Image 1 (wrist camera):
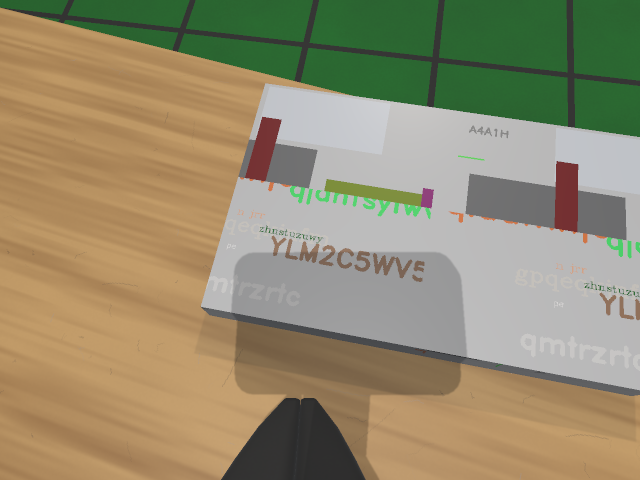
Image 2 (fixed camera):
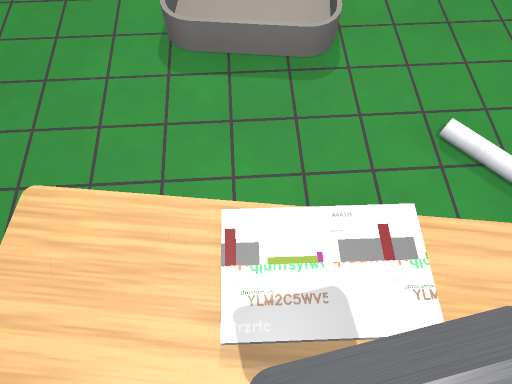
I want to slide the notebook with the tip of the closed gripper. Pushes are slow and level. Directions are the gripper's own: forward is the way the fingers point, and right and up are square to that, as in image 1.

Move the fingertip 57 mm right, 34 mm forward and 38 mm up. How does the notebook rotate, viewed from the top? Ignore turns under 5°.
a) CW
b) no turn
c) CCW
c
